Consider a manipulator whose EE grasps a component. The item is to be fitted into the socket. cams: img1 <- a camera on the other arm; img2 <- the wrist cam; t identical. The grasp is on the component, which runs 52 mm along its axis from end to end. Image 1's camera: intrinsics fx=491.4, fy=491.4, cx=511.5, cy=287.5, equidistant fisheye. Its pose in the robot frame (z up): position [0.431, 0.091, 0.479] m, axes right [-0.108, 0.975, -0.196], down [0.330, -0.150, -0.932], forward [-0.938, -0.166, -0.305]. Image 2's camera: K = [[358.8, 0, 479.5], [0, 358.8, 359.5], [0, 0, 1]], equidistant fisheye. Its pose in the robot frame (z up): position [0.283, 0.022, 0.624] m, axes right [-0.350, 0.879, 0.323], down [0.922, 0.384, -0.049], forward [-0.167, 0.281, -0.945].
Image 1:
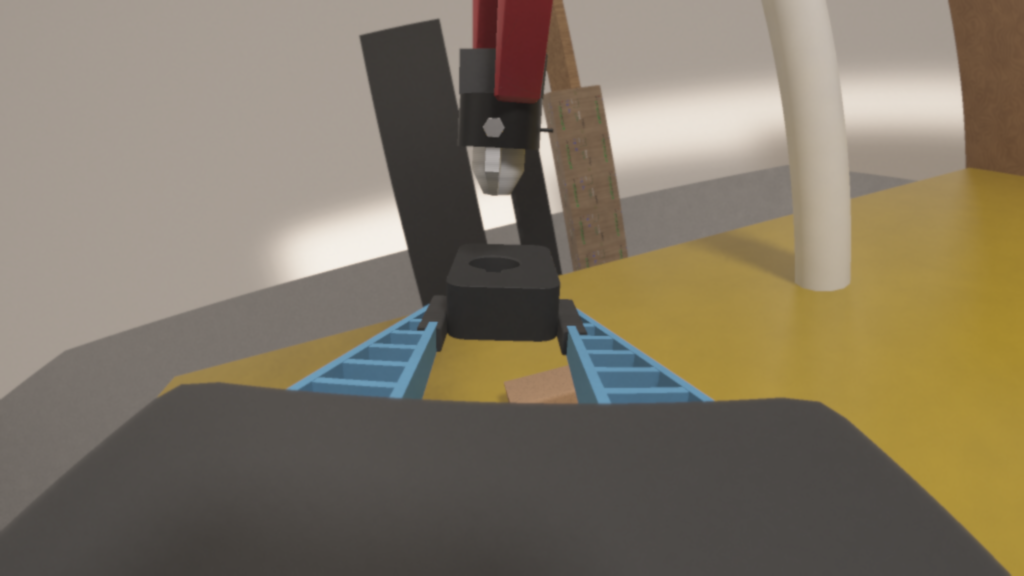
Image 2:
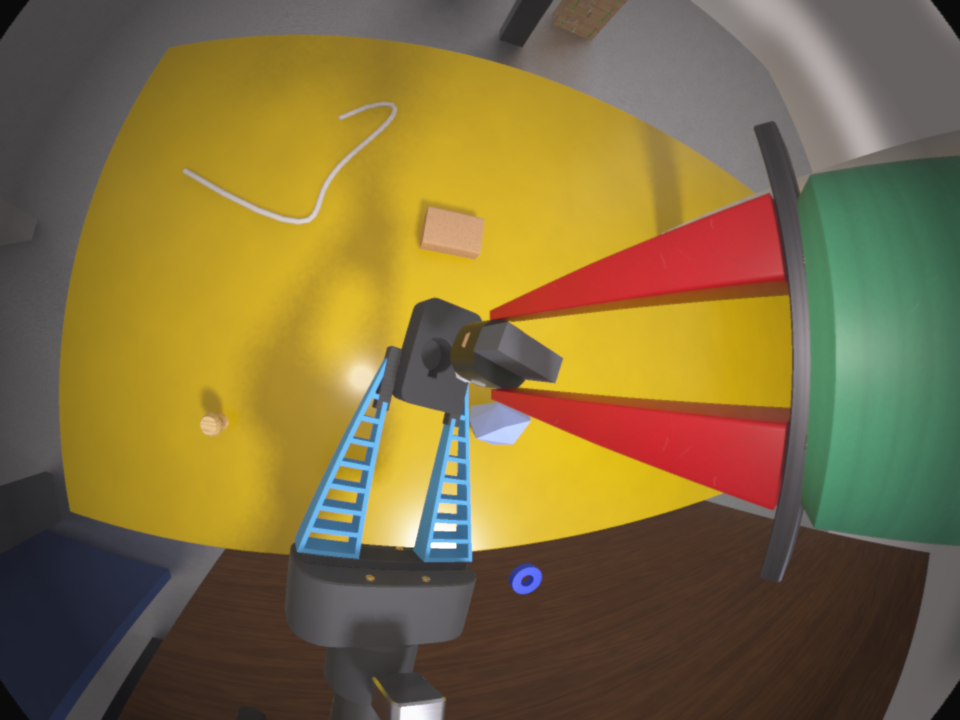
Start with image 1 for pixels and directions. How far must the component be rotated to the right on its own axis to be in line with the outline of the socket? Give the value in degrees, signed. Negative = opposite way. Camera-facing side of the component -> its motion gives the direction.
8
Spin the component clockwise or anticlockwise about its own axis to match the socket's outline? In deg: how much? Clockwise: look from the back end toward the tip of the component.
anticlockwise, 8 degrees
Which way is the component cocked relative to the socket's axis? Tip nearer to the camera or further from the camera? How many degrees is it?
nearer, 1 degree
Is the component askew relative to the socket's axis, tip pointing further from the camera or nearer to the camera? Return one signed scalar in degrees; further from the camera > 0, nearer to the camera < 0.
-1
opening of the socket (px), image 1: (494, 262)
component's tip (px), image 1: (496, 194)
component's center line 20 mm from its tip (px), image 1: (499, 139)
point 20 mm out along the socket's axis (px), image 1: (495, 209)
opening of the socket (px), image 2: (438, 354)
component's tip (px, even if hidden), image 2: (461, 355)
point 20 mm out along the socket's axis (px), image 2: (455, 355)
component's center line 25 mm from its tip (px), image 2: (490, 354)
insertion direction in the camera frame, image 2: [-0.52, -0.02, 0.85]
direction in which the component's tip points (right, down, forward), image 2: [-0.55, 0.00, 0.84]
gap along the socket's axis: 25.6 mm
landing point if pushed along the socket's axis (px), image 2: (438, 355)
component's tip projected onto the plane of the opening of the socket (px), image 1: (494, 262)
